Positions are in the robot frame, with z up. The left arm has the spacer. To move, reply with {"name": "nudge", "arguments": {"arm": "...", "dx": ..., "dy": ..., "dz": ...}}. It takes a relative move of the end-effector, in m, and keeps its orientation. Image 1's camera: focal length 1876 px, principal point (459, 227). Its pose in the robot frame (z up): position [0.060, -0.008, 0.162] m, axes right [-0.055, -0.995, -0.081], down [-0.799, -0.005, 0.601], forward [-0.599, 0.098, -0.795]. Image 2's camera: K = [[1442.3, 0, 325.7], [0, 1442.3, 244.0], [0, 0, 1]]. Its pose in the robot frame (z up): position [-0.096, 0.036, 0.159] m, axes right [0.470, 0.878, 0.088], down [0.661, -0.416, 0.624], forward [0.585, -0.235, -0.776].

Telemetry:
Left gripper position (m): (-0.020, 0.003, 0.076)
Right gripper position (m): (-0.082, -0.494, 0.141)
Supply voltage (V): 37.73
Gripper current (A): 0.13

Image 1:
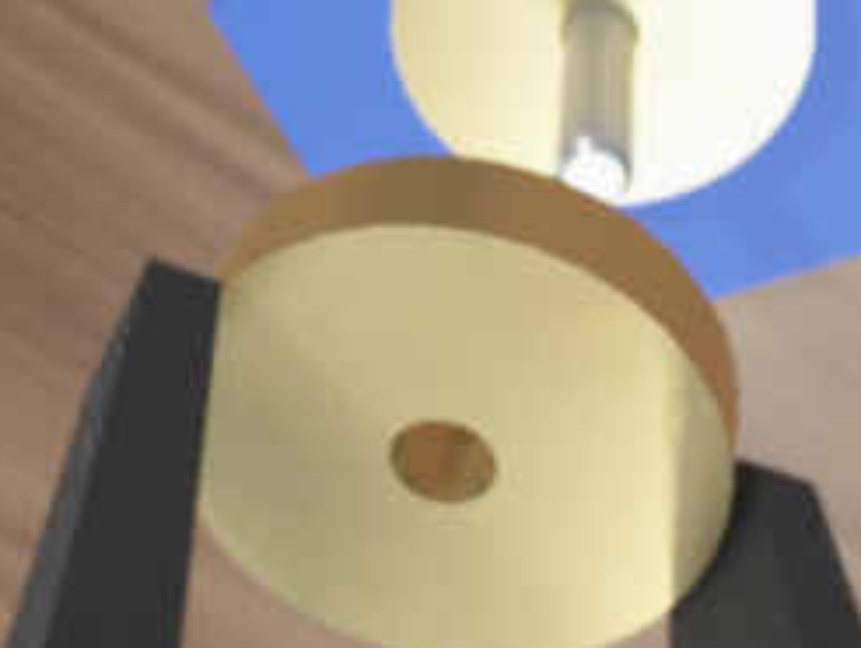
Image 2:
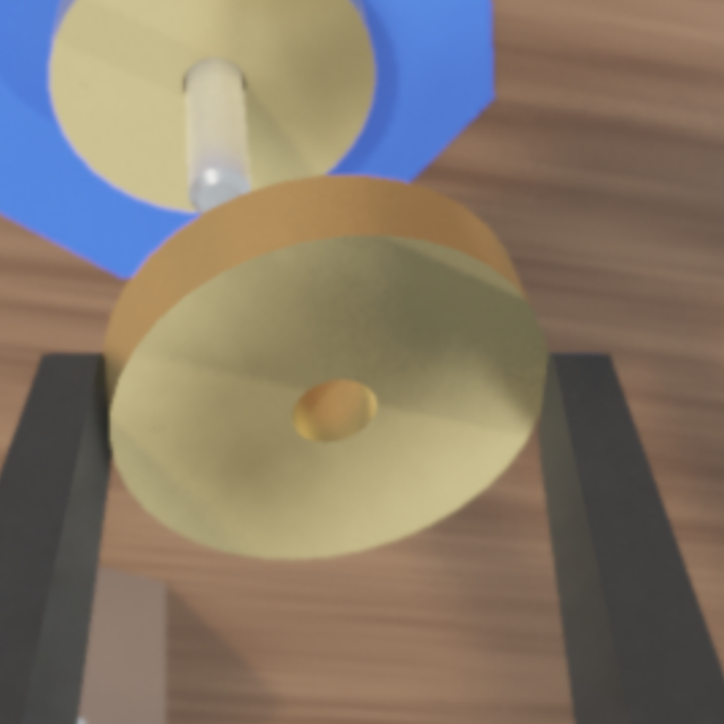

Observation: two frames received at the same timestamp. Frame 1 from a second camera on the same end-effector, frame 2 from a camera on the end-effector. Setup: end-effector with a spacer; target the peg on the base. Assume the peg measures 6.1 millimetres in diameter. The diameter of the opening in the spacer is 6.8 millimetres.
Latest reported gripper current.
0.13 A
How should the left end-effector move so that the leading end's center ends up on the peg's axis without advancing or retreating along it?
{"name": "nudge", "arguments": {"arm": "left", "dx": -0.001, "dy": -0.008, "dz": 0.000}}
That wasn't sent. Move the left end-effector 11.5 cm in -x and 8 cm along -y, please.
{"name": "nudge", "arguments": {"arm": "left", "dx": -0.115, "dy": -0.080, "dz": 0.000}}
